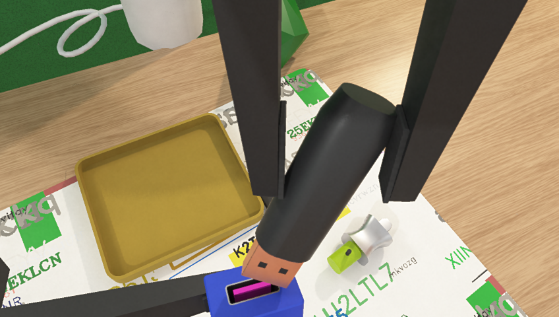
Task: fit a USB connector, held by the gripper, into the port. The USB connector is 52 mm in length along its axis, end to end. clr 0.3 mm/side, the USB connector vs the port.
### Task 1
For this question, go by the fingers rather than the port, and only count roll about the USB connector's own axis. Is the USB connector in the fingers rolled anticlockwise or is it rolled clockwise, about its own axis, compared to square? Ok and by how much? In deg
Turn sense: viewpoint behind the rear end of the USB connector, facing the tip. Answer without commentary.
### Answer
anticlockwise, 2 degrees
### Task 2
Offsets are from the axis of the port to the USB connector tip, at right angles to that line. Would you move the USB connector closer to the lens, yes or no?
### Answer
Yes
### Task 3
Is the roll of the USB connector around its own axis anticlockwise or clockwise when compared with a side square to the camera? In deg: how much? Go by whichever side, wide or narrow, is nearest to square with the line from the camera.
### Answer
anticlockwise, 21 degrees
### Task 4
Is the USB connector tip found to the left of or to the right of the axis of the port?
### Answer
right
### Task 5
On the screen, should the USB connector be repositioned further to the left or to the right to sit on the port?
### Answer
It should be repositioned further to the left.
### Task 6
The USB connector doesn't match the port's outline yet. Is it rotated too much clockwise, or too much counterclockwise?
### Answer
It's rotated too much clockwise.
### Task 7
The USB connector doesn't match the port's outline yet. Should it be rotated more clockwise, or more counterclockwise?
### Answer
It should be rotated more counterclockwise.
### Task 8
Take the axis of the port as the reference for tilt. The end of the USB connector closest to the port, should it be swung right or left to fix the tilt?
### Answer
It should be swung right.
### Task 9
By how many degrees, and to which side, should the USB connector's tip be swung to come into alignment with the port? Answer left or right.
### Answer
24 degrees, right
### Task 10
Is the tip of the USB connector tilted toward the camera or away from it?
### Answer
toward
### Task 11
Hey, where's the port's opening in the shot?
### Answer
(252, 288)
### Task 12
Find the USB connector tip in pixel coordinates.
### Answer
(264, 275)
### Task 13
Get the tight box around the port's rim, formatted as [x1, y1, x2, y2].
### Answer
[226, 273, 279, 304]
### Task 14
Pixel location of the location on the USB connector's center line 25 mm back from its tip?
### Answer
(307, 204)
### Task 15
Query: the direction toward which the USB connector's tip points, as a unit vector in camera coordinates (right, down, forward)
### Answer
[-0.39, 0.76, 0.51]
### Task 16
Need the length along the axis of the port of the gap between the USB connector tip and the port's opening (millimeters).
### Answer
4.2 mm
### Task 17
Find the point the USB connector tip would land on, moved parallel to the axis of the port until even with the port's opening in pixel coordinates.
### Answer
(265, 284)
